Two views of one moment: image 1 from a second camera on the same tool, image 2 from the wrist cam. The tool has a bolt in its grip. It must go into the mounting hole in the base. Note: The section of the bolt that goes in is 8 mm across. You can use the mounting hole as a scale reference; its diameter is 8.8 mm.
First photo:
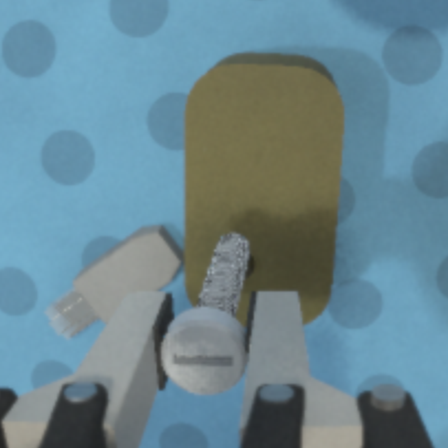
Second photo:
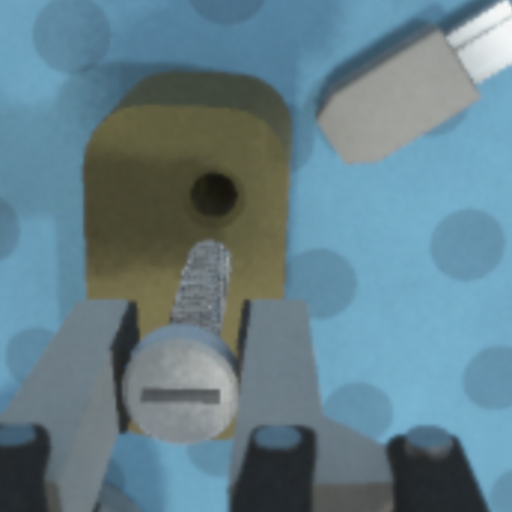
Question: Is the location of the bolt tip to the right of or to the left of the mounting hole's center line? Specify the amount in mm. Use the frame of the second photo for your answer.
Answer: right, 2.5 mm
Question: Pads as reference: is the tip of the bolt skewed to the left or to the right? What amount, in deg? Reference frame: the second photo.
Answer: left, 1 degree
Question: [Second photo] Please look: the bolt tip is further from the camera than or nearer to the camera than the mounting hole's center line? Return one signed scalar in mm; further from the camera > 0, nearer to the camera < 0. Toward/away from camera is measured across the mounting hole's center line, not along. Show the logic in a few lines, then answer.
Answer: The second photo: tip at (209,261), mounting hole at (213,197)
The first photo: tip at (233,247), mounting hole at (237,266)
Let g be the gap along the axis, d the offset away from the second photo's camera, and s the offset to the right in the second photo
s ≈ 2.5 mm
In the second photo it looks 10.9 mm out along the axis: 0.31 g + 0.95 d - 0.02 s = 10.9
In the first photo it looks -4.2 mm out along the axis: 0.37 g - 0.93 d - 0.06 s = -4.2
Solving: g = 9.9 mm, d = 8.3 mm
Answer: 8.3
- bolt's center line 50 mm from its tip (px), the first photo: (205,352)
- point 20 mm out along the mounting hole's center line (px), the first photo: (230,298)
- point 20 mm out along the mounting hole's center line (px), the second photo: (202,233)
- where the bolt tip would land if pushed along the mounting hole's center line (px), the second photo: (214,242)
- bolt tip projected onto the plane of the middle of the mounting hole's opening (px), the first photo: (236,234)
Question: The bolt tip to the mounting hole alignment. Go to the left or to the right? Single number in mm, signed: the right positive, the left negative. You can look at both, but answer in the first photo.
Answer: 2.1
